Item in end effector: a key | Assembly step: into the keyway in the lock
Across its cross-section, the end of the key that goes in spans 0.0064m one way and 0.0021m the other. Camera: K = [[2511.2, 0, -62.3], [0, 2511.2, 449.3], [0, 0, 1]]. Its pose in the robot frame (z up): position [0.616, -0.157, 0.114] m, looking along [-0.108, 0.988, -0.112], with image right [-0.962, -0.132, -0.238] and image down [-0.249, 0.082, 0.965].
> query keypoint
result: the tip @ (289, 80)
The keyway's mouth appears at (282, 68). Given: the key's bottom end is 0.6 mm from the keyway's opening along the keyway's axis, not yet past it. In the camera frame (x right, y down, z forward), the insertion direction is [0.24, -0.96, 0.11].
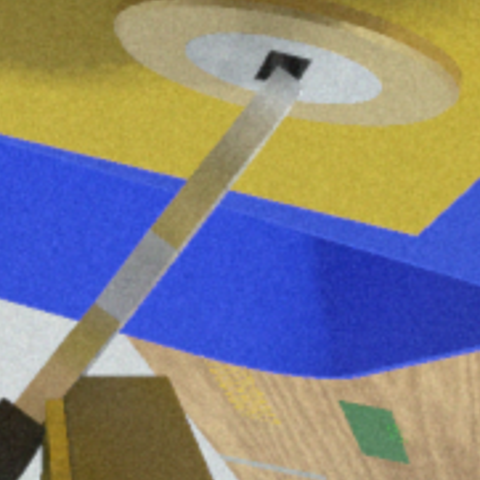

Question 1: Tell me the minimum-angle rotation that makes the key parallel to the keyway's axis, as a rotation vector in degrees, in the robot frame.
[1, -24, 0]

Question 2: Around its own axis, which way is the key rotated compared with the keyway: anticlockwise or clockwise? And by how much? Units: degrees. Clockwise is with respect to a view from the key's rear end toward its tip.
1° anticlockwise

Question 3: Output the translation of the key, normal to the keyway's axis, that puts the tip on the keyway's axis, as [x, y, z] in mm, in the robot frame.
[0.6, 0.0, 0.0]

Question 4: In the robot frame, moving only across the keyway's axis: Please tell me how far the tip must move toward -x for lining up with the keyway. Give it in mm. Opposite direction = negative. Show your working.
Move to the right ≈ -0.6 mm, along [-0.98, -0.21, 0.00]
Move further from the camera ≈ -0.1 mm, along [-0.21, 0.98, 0.00]
x: -0.6 × -0.98 + -0.1 × -0.21 = 0.6 mm
Answer: -0.6

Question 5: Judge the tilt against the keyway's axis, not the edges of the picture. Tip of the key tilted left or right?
Right
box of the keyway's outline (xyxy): [253, 48, 313, 88]
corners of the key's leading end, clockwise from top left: (278, 65), (305, 86), (300, 94), (273, 75)
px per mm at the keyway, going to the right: 16.2
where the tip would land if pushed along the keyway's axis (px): (291, 71)
